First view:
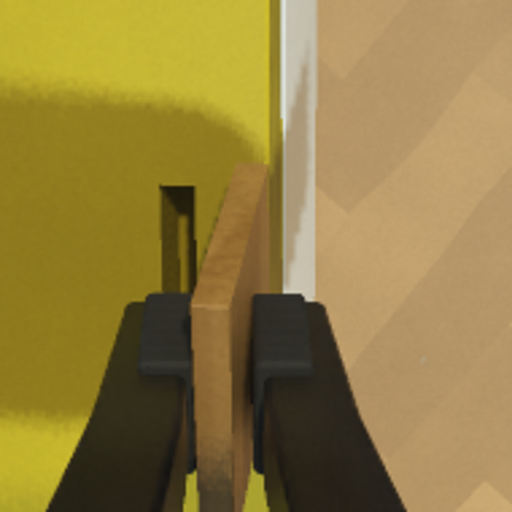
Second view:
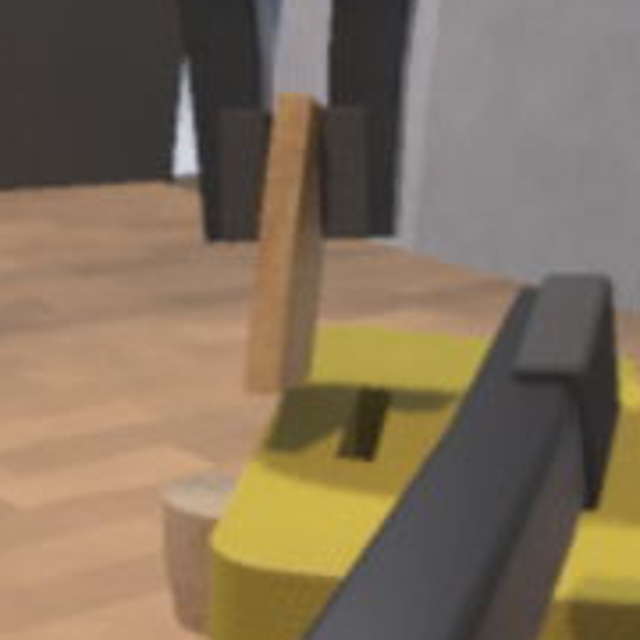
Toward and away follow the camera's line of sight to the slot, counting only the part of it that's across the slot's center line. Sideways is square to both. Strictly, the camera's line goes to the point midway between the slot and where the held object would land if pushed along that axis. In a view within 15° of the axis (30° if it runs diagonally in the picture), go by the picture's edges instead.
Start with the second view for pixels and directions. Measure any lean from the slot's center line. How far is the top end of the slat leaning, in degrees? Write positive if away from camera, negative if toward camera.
+11°

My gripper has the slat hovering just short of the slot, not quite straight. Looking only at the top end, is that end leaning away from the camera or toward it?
Away from the camera.

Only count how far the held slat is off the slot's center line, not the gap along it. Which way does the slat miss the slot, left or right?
left

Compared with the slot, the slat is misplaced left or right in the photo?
Left

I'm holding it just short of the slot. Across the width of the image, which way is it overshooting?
To the left.

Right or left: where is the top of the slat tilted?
right

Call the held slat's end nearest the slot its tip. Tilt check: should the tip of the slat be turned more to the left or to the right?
right

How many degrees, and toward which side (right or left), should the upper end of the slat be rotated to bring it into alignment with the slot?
2° to the left

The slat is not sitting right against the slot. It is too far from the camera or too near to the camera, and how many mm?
Too near to the camera, by 5.3 mm.

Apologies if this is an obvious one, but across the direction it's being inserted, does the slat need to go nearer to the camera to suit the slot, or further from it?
further
